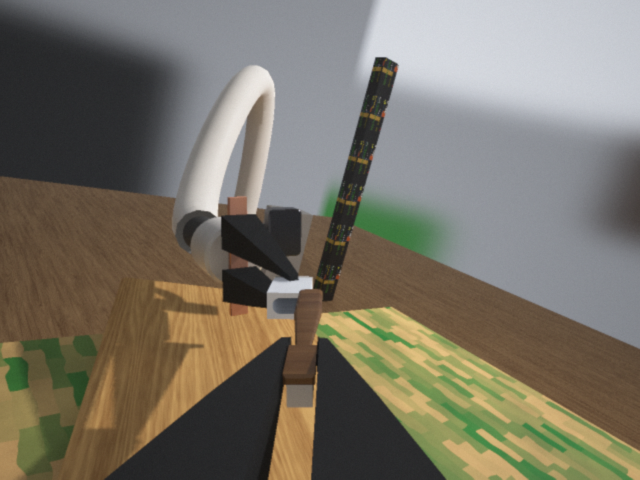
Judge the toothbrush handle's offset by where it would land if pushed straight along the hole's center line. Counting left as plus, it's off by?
-11.3 mm

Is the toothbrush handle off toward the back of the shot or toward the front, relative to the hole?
Toward the front
